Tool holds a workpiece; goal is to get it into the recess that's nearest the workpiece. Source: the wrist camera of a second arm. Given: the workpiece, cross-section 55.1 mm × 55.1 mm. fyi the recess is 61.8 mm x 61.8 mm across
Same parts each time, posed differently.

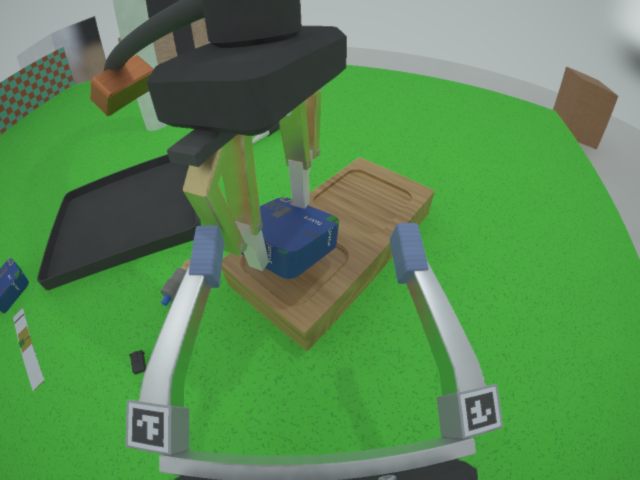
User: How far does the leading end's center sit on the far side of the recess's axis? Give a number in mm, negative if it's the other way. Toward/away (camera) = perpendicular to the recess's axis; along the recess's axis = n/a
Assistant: -4.0
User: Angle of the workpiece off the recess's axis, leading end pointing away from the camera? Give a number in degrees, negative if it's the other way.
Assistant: -13
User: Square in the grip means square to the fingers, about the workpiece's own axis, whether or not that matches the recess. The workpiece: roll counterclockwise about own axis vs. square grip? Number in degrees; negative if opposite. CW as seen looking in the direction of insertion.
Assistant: -13
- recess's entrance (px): [293, 258]

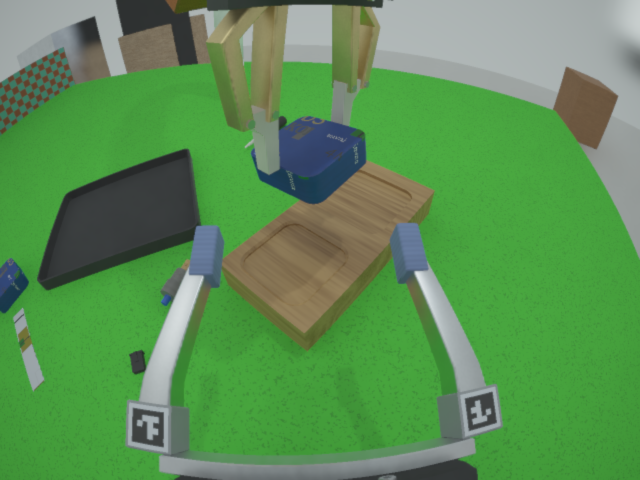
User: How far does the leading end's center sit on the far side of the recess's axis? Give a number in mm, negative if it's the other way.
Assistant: 20.3
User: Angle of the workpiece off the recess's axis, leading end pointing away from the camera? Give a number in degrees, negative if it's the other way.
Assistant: 2
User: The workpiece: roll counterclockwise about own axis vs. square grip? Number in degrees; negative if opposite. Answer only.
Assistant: 0
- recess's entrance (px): [293, 258]

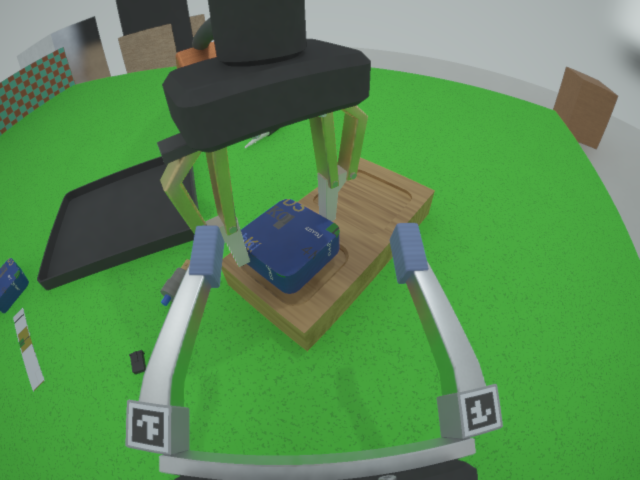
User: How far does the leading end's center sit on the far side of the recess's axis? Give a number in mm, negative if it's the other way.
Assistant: -1.8
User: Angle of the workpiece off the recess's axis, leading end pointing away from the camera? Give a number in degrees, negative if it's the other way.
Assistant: 0
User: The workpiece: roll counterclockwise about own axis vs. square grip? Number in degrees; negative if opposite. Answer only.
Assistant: 16
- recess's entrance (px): [293, 258]

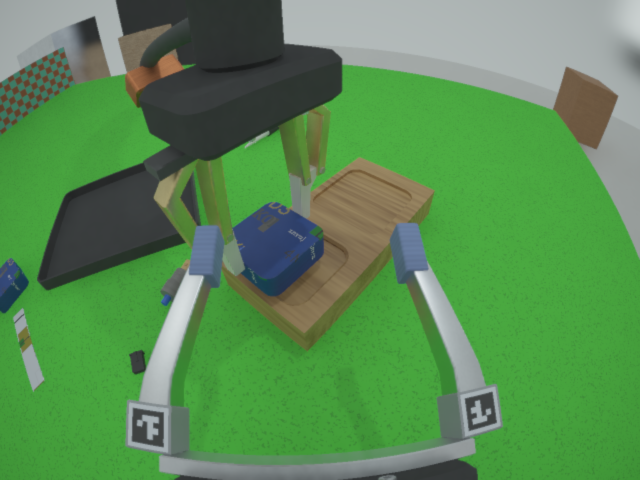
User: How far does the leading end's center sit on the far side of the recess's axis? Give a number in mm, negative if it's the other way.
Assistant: -0.5
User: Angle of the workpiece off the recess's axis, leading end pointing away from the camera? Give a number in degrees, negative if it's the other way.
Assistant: 0
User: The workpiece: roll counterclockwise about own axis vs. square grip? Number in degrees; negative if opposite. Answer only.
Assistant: -1
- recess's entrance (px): [293, 258]

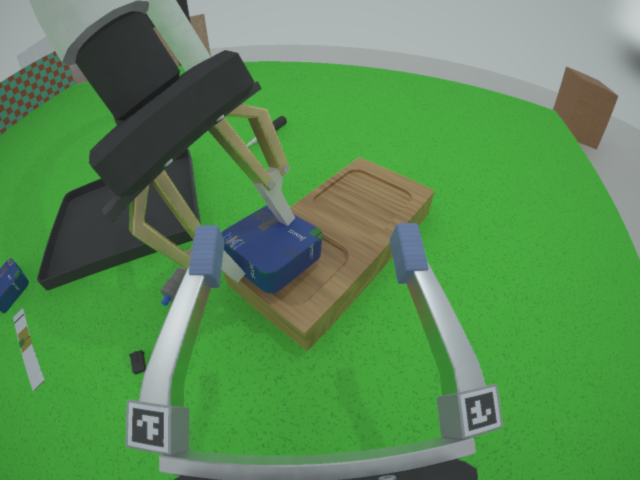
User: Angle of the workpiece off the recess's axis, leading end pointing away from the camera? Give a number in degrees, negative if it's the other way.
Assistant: -5
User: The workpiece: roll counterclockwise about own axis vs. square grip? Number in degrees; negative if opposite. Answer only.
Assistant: -1
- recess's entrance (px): [293, 258]

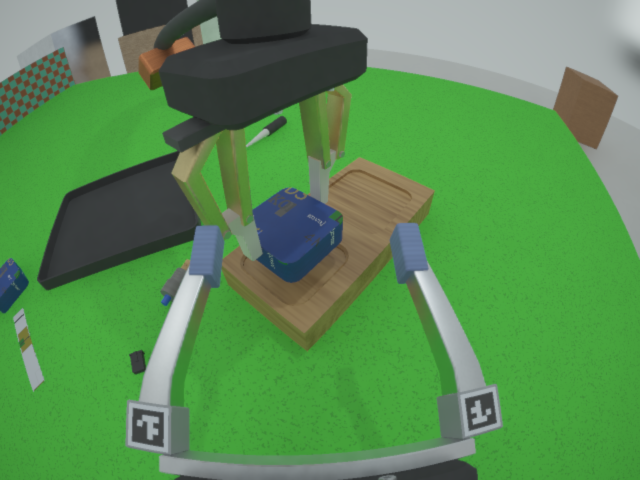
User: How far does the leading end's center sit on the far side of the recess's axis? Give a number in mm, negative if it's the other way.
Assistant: 0.0
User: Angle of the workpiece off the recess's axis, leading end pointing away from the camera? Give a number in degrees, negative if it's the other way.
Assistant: 0
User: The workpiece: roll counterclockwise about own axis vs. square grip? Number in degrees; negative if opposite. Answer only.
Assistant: 0
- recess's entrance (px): [293, 258]

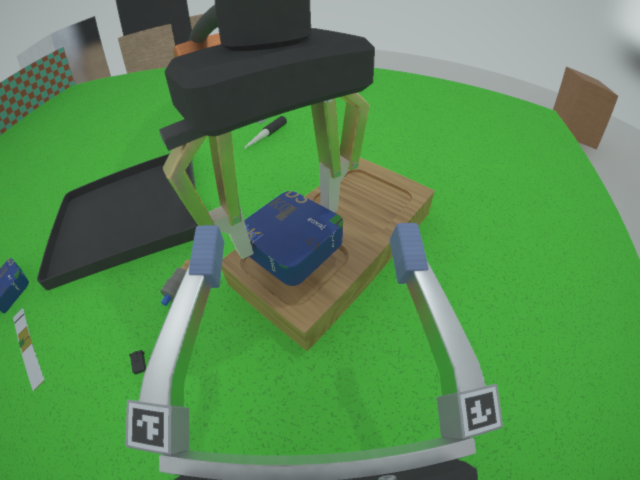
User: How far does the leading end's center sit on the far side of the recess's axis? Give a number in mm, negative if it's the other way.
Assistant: -0.4
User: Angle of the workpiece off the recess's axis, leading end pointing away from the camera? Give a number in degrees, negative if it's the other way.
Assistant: 0
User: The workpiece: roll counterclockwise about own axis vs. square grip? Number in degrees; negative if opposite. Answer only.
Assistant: 14
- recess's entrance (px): [293, 258]
